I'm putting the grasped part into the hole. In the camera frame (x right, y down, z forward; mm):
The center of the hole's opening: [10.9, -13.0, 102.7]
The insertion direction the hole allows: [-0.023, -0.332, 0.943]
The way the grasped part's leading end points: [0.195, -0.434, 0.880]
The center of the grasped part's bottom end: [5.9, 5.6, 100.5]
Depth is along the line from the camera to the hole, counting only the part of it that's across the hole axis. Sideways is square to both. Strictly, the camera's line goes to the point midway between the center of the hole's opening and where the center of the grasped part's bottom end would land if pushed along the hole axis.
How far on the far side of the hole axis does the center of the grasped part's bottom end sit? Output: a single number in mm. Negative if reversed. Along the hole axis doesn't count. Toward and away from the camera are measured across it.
14.2

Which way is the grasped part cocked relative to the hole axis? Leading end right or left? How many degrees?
Right, 14 degrees

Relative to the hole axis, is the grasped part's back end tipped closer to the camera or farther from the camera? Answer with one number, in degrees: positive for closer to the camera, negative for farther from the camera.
-2

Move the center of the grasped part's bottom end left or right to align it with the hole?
Right
